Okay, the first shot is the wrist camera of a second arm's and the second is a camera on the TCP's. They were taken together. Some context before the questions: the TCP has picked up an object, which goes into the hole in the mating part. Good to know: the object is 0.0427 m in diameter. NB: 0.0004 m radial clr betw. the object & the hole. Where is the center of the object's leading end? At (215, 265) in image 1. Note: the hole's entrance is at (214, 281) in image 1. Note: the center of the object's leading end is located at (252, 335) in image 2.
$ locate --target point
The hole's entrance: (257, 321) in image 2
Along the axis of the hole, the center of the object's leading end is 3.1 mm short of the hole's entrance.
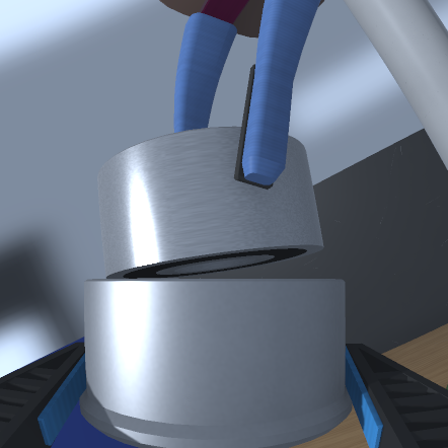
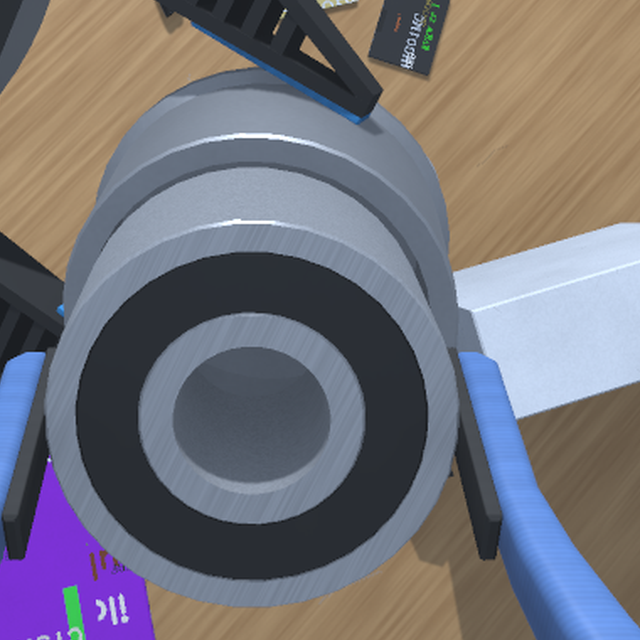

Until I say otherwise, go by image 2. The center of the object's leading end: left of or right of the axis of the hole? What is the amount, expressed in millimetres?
0 mm

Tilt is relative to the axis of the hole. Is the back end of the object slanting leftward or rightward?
It slants rightward.

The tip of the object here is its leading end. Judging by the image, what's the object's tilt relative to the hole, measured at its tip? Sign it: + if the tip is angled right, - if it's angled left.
-3°

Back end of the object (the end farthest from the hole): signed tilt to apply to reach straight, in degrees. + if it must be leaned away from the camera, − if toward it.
7°

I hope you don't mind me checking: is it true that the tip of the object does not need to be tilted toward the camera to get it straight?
No
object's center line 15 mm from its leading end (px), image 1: (205, 192)
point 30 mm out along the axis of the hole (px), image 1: (215, 136)
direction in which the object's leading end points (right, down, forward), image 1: [0.15, 0.98, -0.14]
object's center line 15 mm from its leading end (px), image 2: (251, 397)
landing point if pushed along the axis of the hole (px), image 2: (254, 321)
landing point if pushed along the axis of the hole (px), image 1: (215, 281)
